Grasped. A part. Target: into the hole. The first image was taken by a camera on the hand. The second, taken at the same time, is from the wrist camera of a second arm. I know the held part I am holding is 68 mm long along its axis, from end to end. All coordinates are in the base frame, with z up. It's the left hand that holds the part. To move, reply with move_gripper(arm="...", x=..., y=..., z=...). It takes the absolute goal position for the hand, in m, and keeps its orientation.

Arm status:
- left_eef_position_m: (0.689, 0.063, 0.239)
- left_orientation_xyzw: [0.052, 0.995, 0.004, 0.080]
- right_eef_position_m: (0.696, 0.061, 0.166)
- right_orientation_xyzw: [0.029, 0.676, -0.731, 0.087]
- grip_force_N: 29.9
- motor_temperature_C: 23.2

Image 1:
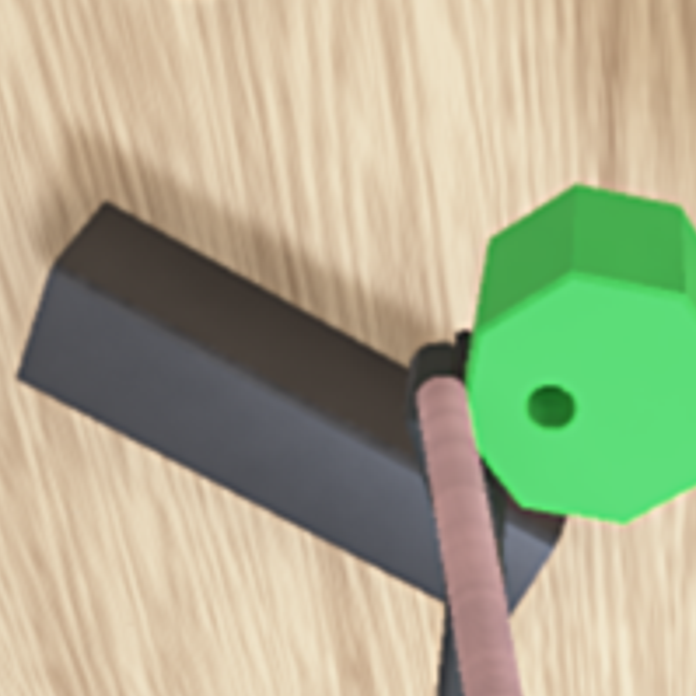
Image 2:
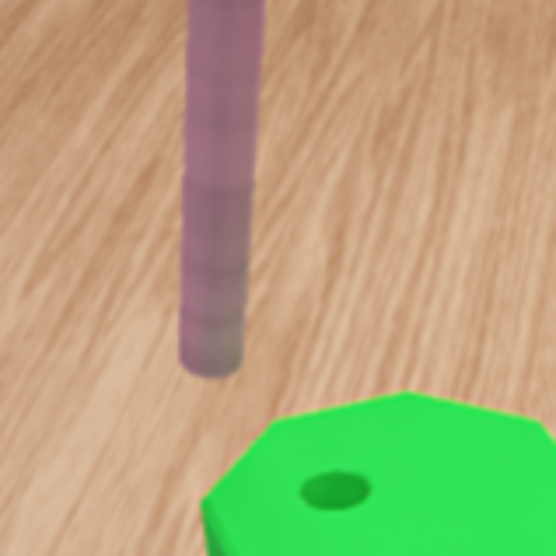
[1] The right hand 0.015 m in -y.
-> move_gripper(arm="right", x=0.696, y=0.046, z=0.166)
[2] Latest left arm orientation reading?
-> [0.052, 0.995, 0.004, 0.080]
